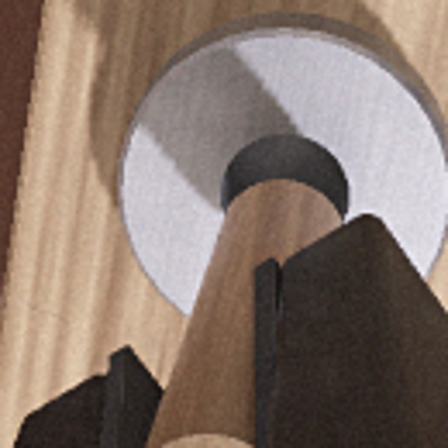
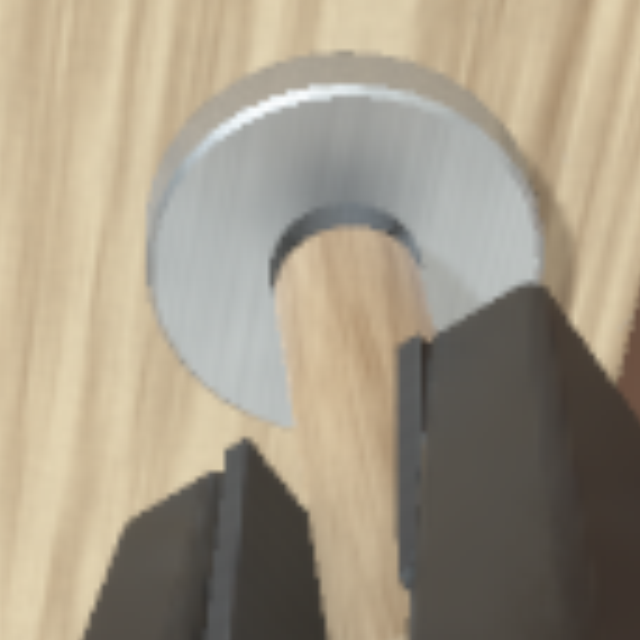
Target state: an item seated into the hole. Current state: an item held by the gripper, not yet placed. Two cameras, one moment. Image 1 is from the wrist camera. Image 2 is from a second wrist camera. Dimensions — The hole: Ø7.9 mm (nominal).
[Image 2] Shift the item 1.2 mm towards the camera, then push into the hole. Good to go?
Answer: Not yet. That move goes the wrong way. Tilt the item's back end 2.8° left, pivoting on its tip. Move the item 1.2 mm away from the camera. Then push it straight in.

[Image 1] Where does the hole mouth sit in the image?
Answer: (285, 196)

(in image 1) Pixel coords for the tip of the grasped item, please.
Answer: (282, 239)

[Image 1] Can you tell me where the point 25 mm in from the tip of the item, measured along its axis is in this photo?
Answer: (234, 417)

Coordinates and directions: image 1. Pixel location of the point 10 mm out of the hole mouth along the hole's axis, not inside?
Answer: (276, 251)

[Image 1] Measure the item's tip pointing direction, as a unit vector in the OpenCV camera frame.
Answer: [0.11, -0.43, 0.90]

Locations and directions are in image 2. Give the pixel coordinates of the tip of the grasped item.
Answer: (348, 293)

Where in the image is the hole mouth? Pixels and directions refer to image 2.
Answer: (346, 271)

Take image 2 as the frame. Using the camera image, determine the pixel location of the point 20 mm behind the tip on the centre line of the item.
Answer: (392, 506)

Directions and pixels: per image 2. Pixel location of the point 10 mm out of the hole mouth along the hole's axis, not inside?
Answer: (356, 371)

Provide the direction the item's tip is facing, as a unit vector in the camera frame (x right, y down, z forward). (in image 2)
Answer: [-0.11, -0.54, 0.83]

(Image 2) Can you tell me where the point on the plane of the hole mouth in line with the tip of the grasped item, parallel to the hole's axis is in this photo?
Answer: (344, 250)

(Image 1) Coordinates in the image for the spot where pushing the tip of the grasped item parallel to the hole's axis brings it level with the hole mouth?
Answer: (286, 214)

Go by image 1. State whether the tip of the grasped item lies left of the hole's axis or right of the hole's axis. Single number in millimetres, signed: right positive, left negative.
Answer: +0.2

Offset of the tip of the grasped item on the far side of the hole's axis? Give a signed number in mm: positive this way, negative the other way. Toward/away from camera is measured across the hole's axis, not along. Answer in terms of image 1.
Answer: +1.2

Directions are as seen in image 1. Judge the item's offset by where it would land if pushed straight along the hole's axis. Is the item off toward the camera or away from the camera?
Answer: away from the camera
